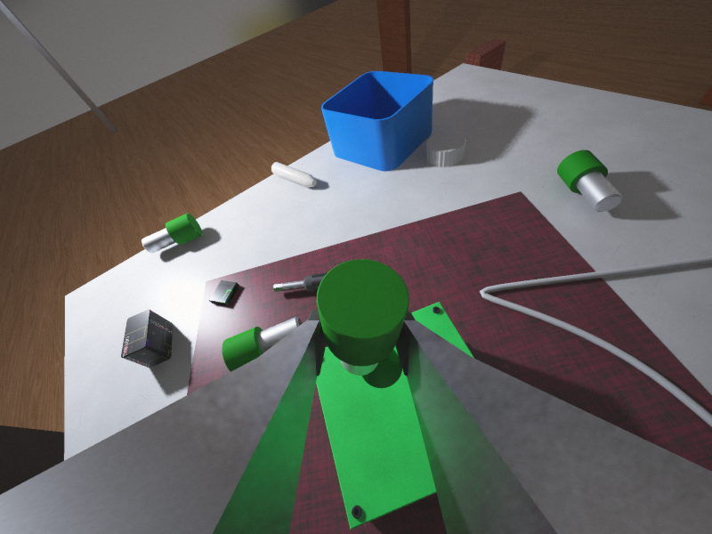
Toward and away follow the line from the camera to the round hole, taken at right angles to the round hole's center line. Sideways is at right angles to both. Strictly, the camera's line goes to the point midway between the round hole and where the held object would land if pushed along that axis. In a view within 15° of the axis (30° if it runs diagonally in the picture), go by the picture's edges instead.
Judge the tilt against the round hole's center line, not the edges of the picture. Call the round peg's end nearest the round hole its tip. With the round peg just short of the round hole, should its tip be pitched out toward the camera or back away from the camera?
Out toward the camera

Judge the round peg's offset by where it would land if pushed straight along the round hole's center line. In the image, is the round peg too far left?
Yes

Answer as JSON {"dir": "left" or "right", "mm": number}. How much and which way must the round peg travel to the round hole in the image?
{"dir": "right", "mm": 9.4}

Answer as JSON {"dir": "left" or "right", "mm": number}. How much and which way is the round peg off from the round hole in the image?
{"dir": "left", "mm": 9.4}

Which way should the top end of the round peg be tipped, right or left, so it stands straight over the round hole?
It should be tipped left.

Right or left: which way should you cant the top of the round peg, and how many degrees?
Left, 10.1 degrees
